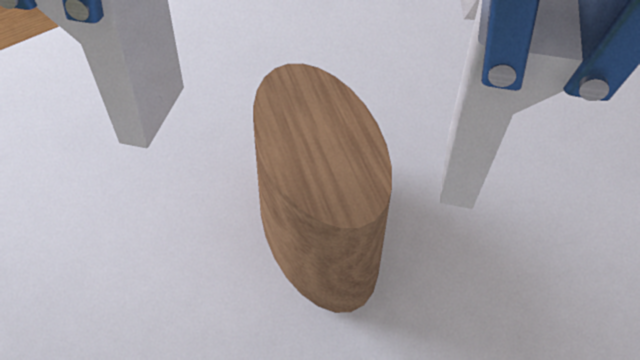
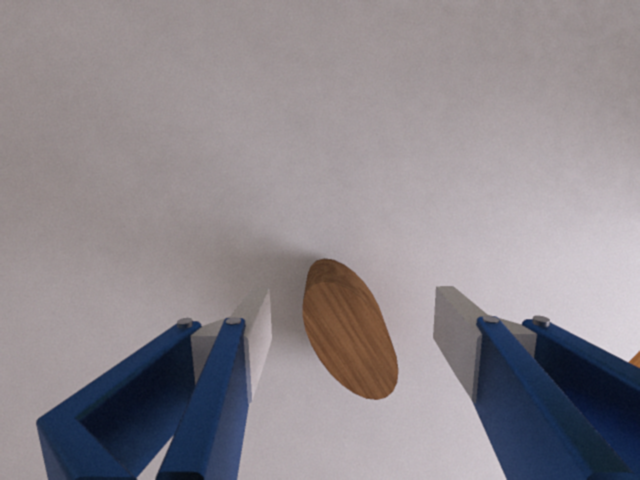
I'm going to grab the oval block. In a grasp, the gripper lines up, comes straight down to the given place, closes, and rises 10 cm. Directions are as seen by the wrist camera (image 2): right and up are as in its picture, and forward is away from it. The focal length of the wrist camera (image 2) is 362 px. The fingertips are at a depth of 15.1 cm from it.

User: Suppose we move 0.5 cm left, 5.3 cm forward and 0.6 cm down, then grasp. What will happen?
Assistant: It's held firmly, and lifts cleanly.
